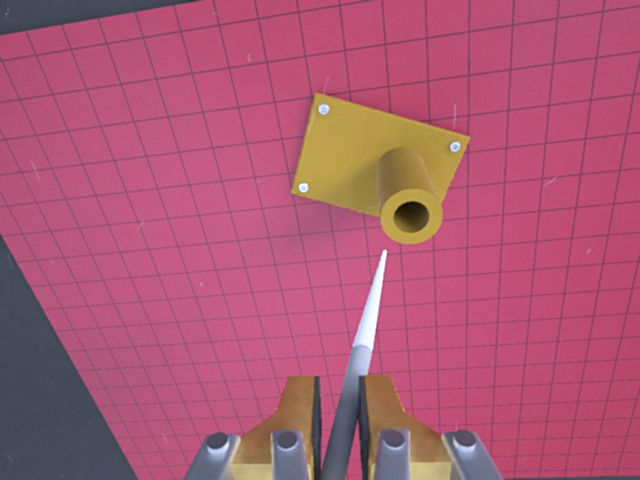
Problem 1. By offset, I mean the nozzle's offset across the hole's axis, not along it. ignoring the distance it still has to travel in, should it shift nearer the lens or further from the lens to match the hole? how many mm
nearer the lens, 9.5 mm
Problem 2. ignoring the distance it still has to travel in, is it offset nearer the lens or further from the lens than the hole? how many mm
further from the lens, 9.5 mm
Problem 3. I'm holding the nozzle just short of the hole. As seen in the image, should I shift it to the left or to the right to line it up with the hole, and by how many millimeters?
To the right, 11.8 mm
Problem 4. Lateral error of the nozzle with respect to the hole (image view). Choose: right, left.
Left
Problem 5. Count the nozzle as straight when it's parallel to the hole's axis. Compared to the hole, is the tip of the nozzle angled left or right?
Right.
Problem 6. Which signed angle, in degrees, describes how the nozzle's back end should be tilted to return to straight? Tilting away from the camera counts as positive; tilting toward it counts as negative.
-11°
